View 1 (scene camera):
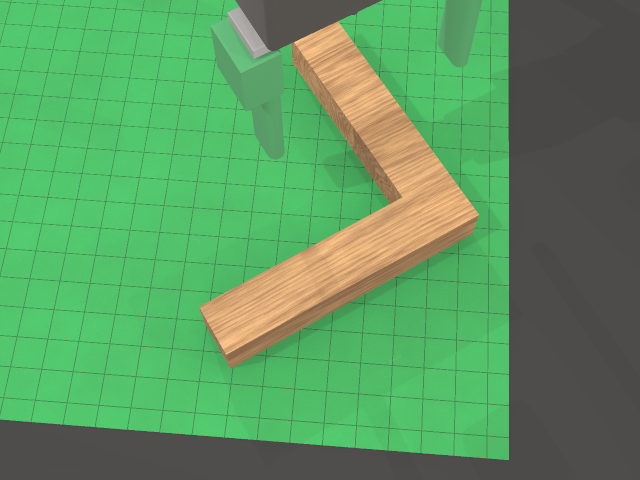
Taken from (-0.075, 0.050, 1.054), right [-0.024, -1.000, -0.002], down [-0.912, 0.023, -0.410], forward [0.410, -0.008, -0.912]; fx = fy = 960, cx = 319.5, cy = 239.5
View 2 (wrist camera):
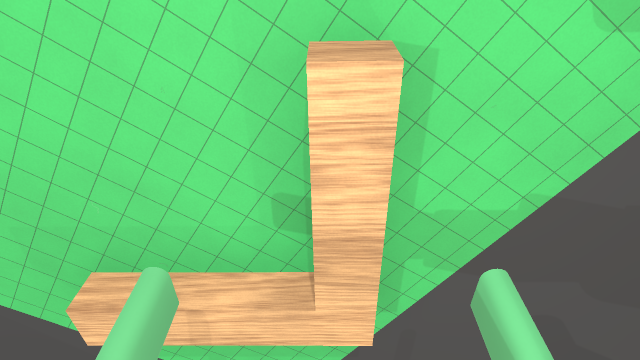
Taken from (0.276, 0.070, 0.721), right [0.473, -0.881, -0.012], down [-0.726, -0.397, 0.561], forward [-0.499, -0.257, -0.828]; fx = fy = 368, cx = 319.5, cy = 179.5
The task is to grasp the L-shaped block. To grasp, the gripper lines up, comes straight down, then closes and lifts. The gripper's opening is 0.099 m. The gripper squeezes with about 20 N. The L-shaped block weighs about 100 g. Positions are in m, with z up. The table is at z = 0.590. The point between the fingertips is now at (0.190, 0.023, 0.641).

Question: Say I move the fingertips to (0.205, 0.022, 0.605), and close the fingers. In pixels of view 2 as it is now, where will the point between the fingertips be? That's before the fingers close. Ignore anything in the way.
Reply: (346, 195)

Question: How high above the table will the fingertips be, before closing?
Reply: 0.015 m

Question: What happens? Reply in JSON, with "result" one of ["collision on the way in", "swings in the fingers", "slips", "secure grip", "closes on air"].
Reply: {"result": "secure grip"}

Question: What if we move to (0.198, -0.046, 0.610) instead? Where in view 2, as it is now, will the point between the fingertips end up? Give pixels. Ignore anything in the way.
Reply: (471, 274)

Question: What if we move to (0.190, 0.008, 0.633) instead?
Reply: (360, 286)
